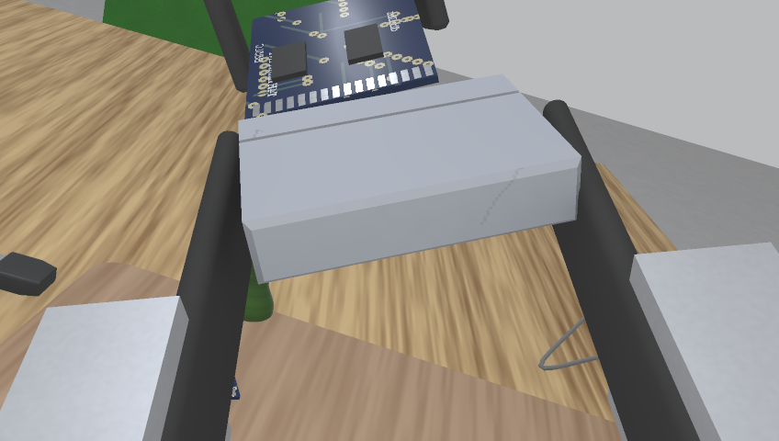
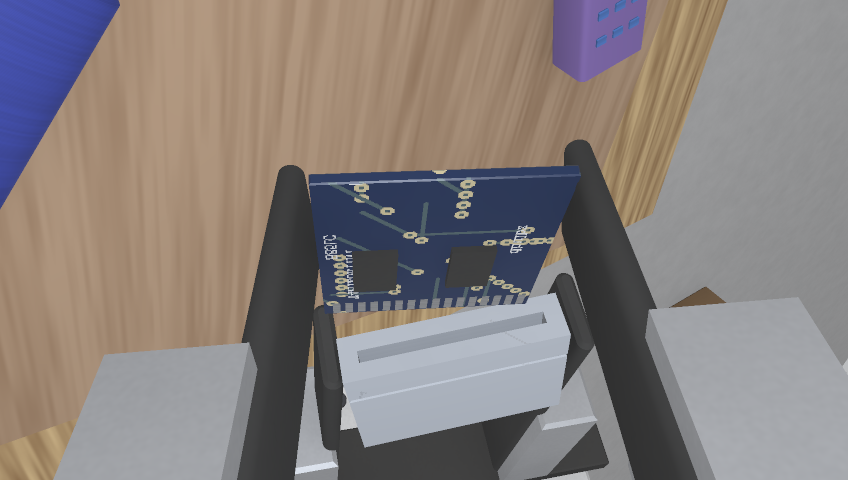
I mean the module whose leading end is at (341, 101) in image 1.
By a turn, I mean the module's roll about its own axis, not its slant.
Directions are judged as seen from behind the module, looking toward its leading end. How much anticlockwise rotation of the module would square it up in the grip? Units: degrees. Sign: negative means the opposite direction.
-1

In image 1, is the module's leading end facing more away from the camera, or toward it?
toward

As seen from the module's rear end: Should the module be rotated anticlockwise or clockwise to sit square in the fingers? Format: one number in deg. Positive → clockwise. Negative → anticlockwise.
+1
